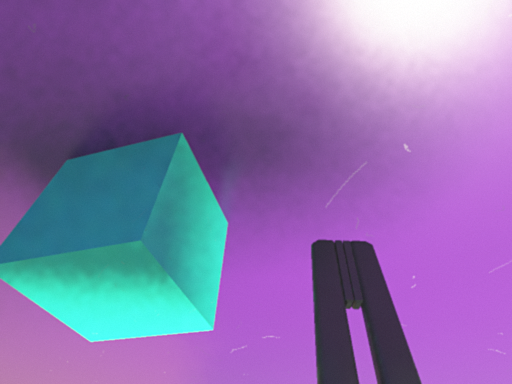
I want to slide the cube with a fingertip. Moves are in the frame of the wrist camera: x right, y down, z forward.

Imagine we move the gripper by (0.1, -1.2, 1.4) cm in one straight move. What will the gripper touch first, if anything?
Nothing

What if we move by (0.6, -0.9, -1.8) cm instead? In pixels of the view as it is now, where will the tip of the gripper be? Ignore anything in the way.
(384, 219)

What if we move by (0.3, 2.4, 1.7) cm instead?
(335, 305)

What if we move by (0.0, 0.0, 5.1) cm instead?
(311, 226)

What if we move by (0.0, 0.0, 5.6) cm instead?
(309, 224)
